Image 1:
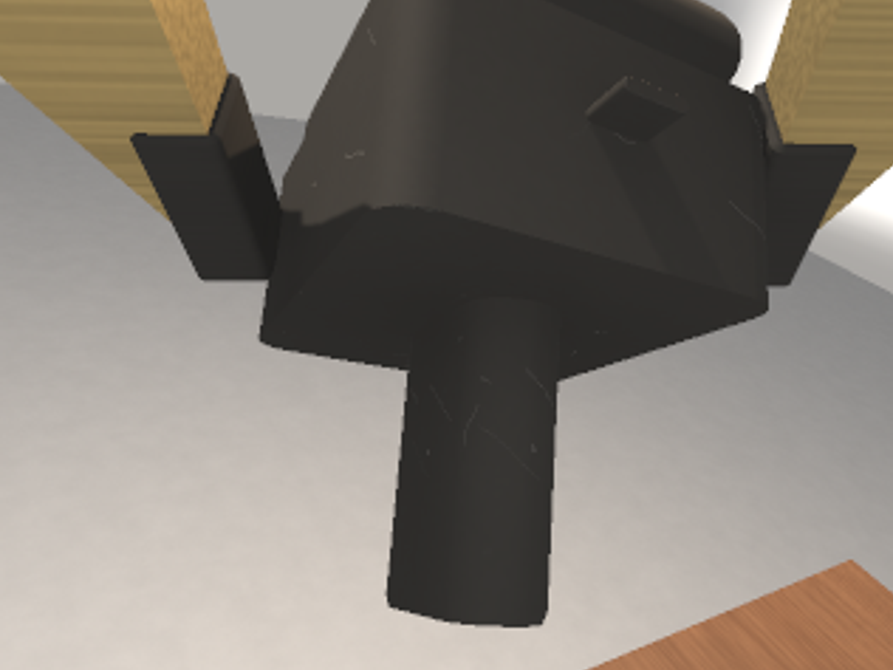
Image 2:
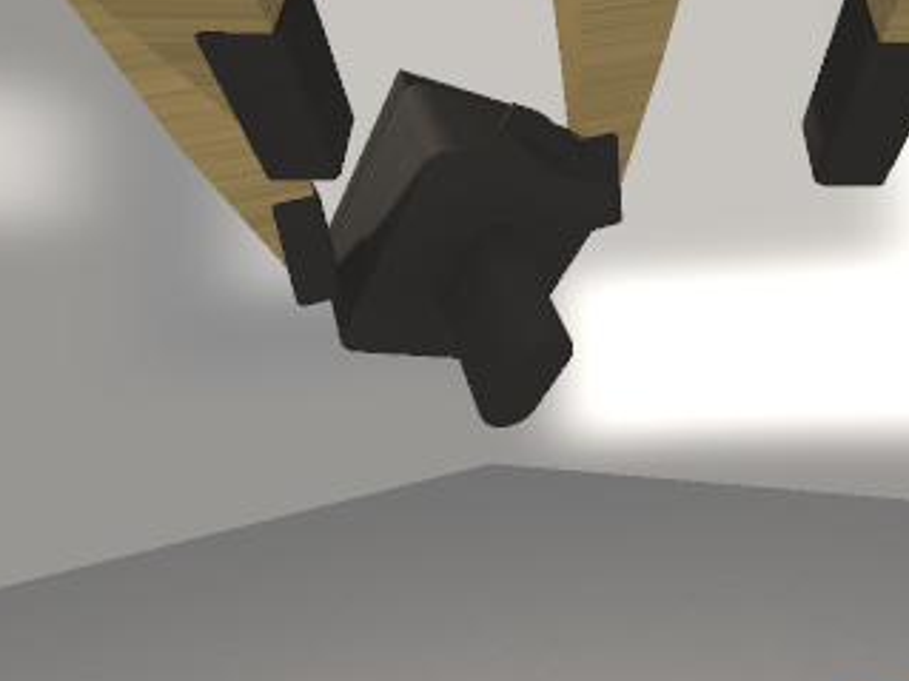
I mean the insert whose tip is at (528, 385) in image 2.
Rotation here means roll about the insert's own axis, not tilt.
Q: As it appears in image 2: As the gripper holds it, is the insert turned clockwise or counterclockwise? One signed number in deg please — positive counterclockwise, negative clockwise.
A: -27

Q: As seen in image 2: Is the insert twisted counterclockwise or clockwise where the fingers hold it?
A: Clockwise

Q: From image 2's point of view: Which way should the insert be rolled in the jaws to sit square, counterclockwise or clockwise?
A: Counterclockwise
